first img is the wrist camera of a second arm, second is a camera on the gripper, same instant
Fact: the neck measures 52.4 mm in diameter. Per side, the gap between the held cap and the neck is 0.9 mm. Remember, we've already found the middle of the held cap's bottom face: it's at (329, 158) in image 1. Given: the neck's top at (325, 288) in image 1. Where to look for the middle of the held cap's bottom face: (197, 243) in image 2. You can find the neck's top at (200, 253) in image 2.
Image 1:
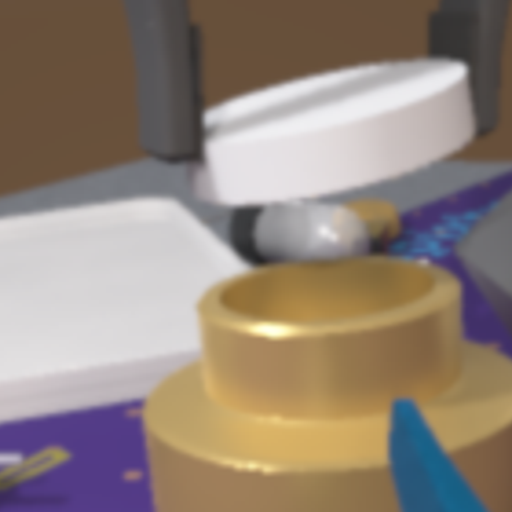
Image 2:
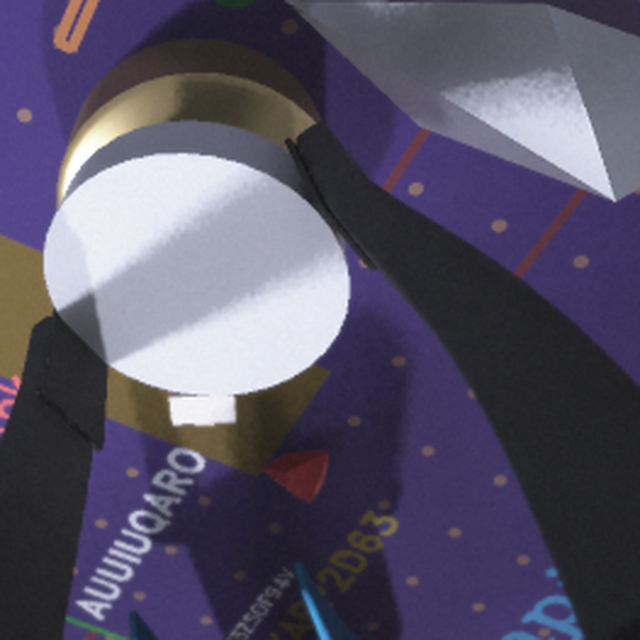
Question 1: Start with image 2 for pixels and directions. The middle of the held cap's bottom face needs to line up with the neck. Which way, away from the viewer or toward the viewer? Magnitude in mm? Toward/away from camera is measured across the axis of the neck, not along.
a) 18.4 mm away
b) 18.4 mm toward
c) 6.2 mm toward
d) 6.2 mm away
a

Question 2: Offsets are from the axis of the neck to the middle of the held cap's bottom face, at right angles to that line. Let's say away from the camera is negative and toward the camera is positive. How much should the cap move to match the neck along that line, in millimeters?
-18.4 mm

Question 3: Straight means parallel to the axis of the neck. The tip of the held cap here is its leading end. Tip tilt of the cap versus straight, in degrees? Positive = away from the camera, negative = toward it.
-4.5°

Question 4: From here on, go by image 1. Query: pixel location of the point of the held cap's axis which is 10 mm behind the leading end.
(320, 110)

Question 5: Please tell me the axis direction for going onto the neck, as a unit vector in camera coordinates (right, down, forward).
[0.11, 0.93, 0.35]

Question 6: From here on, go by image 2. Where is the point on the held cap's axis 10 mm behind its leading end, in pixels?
(192, 276)

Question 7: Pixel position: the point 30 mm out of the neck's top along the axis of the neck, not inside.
(204, 340)

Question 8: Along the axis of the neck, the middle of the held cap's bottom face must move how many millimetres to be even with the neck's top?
22.6 mm

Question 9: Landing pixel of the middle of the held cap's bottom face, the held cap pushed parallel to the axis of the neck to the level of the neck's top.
(195, 188)

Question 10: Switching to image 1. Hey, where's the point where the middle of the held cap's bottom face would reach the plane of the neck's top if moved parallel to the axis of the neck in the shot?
(335, 264)

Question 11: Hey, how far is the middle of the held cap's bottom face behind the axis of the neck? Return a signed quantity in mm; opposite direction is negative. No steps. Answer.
18.2
